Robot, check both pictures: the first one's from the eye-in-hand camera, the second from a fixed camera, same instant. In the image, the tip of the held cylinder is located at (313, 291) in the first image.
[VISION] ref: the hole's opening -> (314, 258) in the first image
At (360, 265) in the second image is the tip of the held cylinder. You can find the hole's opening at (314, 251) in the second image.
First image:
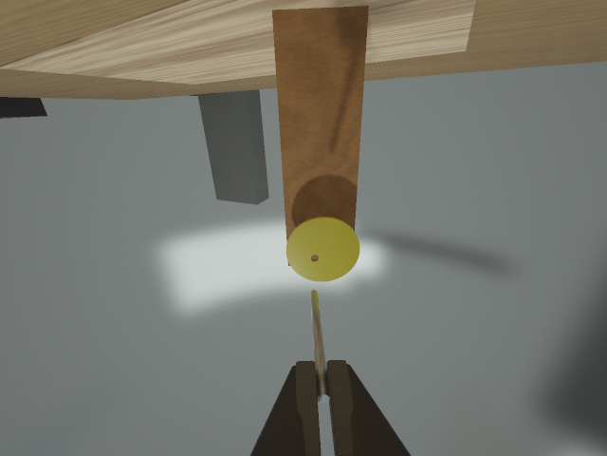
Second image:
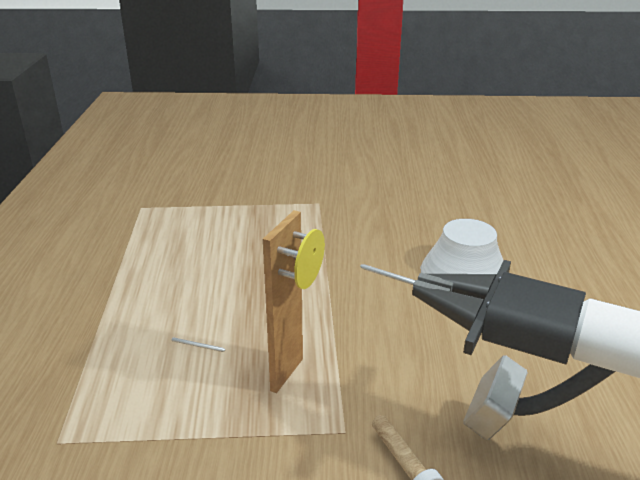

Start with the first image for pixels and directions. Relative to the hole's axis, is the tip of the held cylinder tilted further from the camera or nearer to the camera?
Further

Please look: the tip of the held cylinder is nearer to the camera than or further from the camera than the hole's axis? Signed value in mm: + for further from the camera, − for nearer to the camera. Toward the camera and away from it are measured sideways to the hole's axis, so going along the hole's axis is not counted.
-4.2

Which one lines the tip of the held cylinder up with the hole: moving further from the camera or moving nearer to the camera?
Further
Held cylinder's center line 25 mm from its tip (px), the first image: (316, 327)
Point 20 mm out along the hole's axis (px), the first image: (316, 276)
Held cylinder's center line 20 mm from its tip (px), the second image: (384, 273)
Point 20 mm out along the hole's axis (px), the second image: (337, 257)
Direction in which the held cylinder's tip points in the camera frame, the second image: [-0.89, -0.28, 0.36]
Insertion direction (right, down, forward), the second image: [-0.89, -0.24, 0.39]
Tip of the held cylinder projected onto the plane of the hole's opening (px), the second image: (315, 253)
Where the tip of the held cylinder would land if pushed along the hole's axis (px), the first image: (310, 252)
